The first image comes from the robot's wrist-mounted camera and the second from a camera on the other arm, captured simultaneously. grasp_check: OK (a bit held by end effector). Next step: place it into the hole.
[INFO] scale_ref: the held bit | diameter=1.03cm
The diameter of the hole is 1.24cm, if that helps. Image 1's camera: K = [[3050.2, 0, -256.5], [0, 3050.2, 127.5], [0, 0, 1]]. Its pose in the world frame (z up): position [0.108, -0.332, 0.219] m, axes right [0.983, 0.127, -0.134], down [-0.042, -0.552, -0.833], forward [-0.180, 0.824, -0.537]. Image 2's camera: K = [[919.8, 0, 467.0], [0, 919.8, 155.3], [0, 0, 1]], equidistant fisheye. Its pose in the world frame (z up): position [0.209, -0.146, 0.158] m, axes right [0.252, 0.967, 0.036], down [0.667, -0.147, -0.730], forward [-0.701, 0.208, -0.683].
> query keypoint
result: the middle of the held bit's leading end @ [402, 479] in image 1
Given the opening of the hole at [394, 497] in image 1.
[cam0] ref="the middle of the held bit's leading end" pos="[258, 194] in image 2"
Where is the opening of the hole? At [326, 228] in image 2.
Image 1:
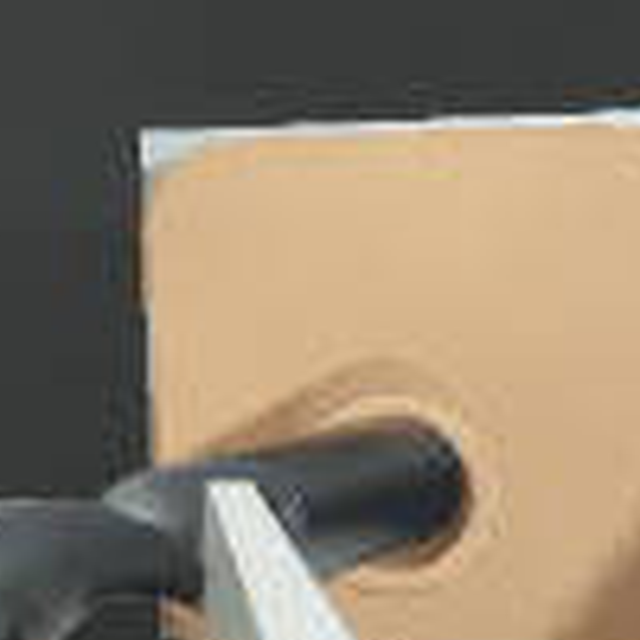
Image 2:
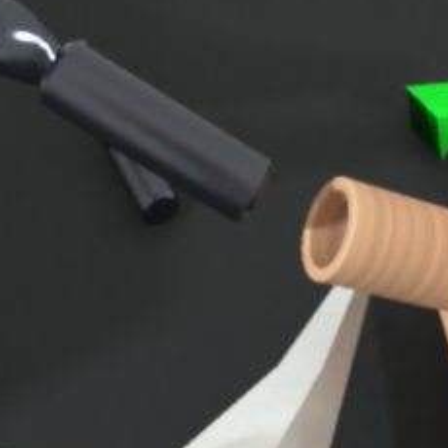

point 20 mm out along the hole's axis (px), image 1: [402, 531]
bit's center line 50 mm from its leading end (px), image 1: [130, 557]
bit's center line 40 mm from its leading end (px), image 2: [22, 48]
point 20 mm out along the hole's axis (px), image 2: [205, 194]
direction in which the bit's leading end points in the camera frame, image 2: [0.82, 0.51, 0.27]
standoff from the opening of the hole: 13.1 mm
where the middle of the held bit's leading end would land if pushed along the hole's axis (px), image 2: [336, 216]
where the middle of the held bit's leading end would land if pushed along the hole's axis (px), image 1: [397, 459]
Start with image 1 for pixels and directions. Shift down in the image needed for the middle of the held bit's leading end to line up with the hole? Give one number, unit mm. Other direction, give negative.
+3.1
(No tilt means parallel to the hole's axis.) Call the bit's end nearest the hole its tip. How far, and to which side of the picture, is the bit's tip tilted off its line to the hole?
21° to the right
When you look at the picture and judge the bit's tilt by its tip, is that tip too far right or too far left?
The tip is too far right.
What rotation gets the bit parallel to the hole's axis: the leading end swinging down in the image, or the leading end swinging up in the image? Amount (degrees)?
0°
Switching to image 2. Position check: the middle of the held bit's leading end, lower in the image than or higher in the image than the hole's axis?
higher
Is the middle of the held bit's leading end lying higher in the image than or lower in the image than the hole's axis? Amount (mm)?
higher, 2.1 mm
